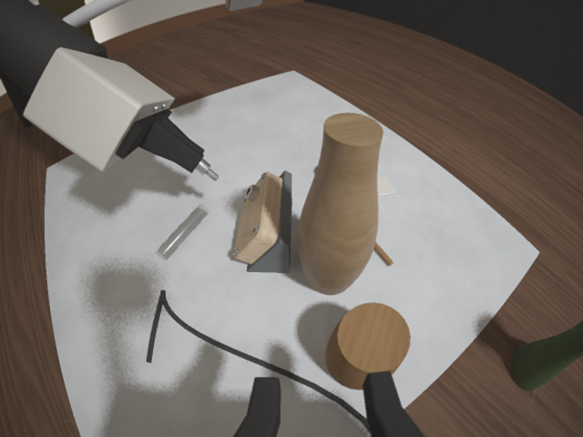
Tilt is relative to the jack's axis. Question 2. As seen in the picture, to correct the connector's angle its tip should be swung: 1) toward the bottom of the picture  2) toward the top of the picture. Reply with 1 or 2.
2

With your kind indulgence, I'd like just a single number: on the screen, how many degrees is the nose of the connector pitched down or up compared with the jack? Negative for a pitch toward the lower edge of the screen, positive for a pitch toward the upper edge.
-16°

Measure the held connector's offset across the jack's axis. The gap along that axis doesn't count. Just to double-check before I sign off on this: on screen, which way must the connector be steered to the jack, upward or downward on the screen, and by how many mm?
Upward, 1 mm

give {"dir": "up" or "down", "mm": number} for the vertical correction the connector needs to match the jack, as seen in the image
{"dir": "up", "mm": 1}

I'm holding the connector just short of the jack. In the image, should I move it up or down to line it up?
up
